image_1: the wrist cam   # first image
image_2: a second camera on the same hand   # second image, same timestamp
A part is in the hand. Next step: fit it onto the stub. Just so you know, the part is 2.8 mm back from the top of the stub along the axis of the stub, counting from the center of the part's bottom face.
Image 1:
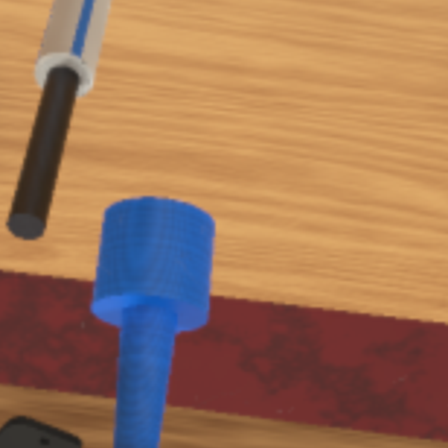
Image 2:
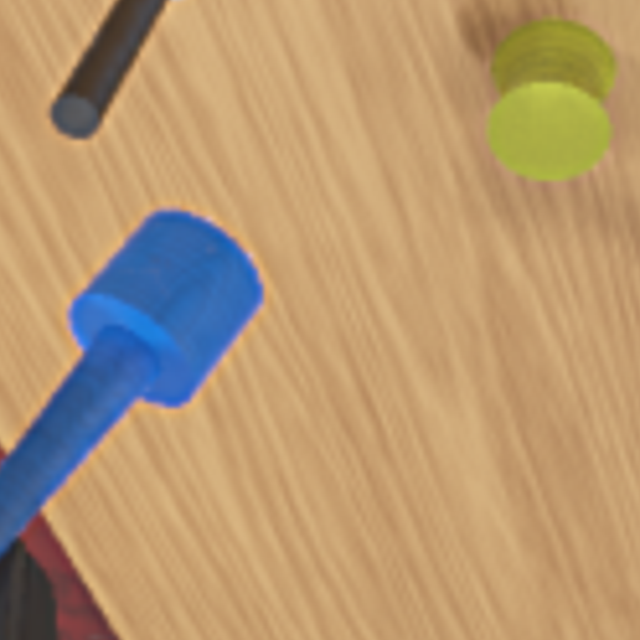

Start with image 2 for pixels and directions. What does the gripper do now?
Swing the part's back end 14° right and 15° to the near side, pivoting on its leading end. Shift the part 19 mm left and 9 mm to the near side. Then slide it straight on.
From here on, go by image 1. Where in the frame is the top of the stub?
(25, 227)
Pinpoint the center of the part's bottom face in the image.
(159, 219)
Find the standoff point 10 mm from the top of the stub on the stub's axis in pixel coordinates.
(12, 278)
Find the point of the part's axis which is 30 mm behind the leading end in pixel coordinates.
(137, 432)
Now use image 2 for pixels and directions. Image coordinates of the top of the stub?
(74, 117)
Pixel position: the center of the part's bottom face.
(201, 263)
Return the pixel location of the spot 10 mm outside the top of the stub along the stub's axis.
(43, 171)
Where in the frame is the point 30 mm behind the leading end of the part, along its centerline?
(38, 465)
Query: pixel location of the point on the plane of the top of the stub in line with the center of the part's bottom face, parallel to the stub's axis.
(208, 247)
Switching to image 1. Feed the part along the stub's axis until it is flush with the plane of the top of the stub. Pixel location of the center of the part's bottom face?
(161, 205)
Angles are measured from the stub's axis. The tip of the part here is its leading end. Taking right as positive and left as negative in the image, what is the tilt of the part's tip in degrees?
-3°
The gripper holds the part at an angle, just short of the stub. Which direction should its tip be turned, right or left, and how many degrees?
Right, 3 degrees
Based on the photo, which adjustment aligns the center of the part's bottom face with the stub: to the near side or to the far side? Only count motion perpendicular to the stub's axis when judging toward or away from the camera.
far side
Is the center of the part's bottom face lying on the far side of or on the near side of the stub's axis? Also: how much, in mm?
near side, 10 mm
